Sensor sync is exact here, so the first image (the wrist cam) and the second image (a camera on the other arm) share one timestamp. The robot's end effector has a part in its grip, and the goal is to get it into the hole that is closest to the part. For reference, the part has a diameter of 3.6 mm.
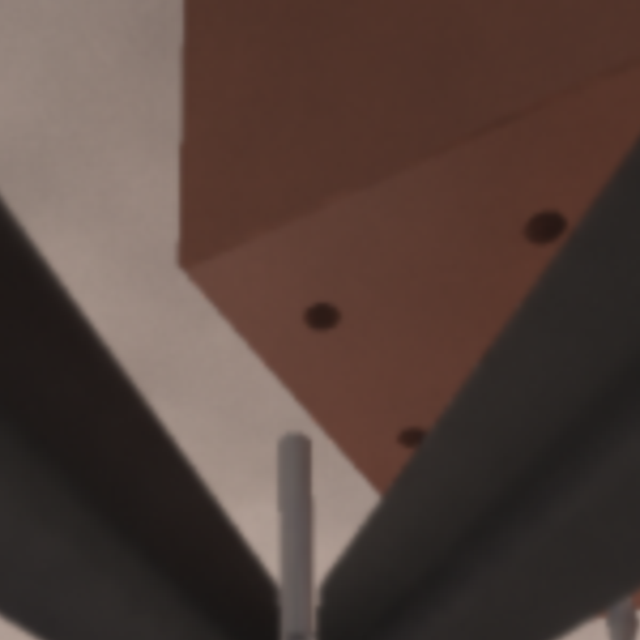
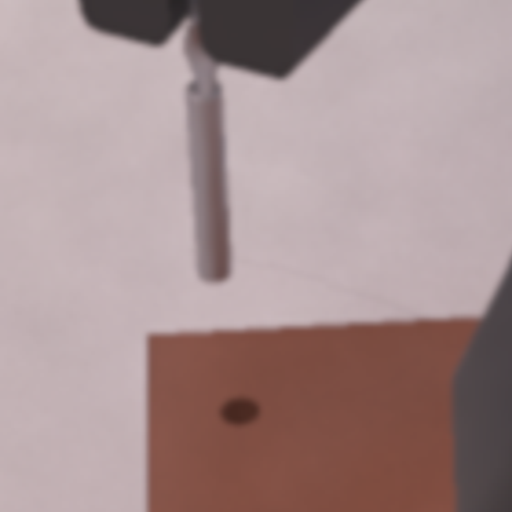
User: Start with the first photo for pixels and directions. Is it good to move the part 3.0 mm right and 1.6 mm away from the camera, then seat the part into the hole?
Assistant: Yes. It's already straight, so go ahead.
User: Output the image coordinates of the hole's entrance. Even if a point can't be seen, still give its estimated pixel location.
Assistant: (322, 317)
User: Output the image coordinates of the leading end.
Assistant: (294, 440)
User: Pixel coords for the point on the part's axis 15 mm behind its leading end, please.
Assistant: (296, 573)
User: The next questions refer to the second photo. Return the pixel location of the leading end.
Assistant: (214, 274)
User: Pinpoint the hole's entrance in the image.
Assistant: (240, 411)
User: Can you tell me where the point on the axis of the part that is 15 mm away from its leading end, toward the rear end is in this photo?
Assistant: (207, 152)
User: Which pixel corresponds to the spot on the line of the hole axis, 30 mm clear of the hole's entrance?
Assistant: (229, 176)
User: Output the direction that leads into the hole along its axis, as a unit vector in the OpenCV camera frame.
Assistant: [0.10, 0.62, 0.78]
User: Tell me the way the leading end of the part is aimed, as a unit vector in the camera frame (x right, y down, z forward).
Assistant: [0.10, 0.60, 0.79]
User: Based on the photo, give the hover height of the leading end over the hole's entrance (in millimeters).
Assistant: 16.0
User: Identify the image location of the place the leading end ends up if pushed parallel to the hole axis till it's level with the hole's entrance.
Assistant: (221, 393)
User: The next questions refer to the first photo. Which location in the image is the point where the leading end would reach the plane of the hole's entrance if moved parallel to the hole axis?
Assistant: (294, 307)
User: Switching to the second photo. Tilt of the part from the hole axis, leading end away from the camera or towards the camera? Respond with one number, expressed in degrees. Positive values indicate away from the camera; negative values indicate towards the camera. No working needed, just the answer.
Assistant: 1.4
